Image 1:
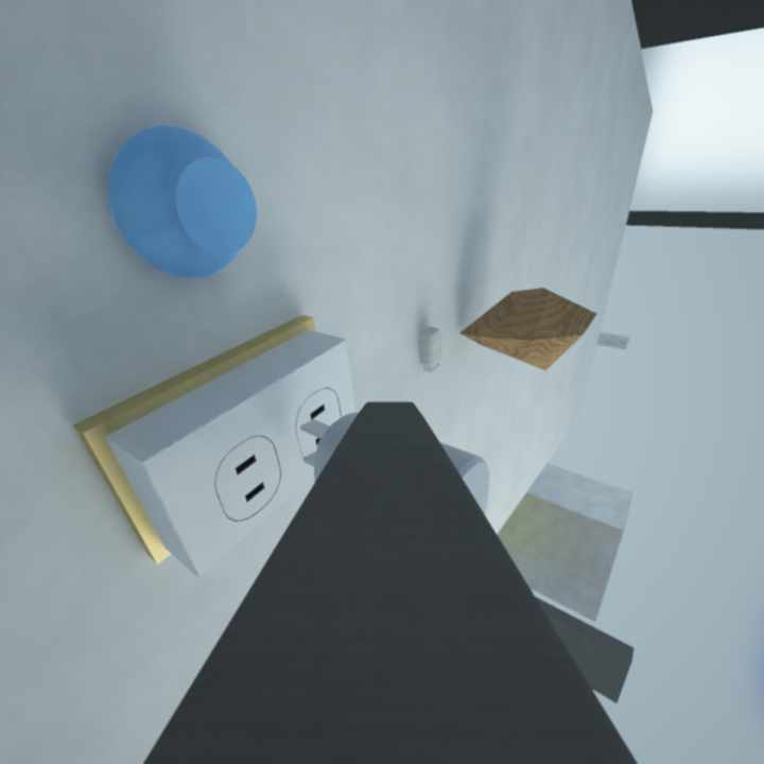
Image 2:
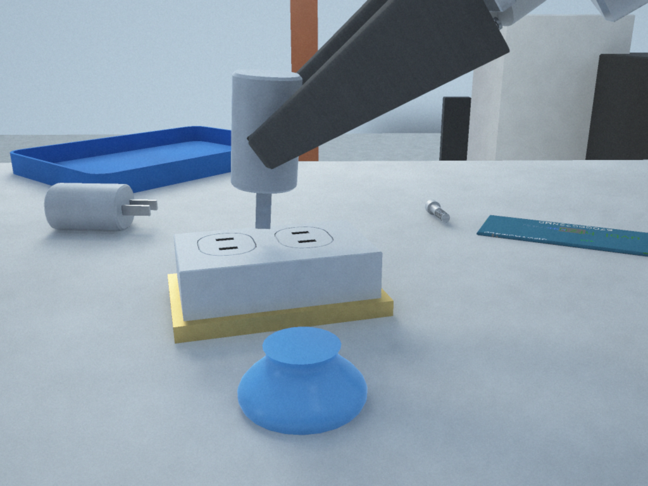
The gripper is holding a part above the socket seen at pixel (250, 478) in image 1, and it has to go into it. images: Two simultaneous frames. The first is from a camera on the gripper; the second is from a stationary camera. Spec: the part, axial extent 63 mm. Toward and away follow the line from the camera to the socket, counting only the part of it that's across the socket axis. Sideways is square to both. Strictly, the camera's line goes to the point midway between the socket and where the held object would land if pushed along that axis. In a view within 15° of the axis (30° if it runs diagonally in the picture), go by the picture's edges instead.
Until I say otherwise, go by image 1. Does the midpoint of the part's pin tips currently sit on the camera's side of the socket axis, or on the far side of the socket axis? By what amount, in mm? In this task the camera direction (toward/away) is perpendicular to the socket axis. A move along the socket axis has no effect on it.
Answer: far side, 5.2 mm
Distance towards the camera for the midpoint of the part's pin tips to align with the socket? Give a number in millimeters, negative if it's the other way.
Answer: 5.2
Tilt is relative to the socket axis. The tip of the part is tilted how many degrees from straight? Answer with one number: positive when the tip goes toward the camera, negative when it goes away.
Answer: -4°
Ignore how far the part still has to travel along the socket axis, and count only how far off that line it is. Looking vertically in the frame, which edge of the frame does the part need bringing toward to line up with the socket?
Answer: The bottom edge
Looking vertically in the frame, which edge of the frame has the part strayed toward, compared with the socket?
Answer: The top edge
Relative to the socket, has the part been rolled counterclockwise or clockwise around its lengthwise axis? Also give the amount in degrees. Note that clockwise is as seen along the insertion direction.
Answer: clockwise, 10 degrees
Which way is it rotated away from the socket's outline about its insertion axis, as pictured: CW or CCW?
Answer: CW
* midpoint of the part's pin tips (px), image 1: (308, 440)
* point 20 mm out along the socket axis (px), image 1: (290, 502)
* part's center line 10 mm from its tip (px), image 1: (327, 449)
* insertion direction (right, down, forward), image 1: [-0.81, -0.24, 0.54]
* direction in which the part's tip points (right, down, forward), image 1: [-0.77, -0.22, 0.60]
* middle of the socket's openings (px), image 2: (303, 236)
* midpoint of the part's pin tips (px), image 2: (262, 223)
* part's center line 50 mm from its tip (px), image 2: (266, 105)
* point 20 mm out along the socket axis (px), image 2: (303, 193)
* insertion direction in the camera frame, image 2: [0.00, 0.95, 0.32]
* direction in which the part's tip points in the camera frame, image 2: [-0.06, 0.93, 0.35]
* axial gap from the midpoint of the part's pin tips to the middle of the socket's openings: 9.9 mm
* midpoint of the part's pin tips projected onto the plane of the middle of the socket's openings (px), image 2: (263, 245)
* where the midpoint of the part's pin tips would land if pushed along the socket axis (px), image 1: (288, 431)
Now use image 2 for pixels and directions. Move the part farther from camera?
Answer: Yes
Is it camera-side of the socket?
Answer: Yes.
